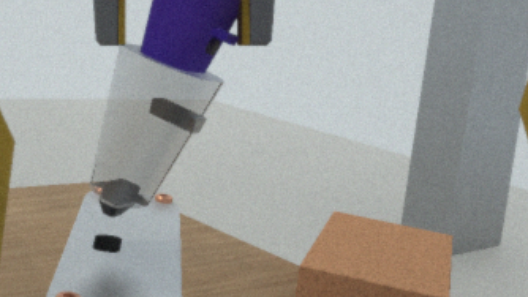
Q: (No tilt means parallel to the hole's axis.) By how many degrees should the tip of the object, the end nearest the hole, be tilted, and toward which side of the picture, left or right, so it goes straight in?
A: 15° to the right
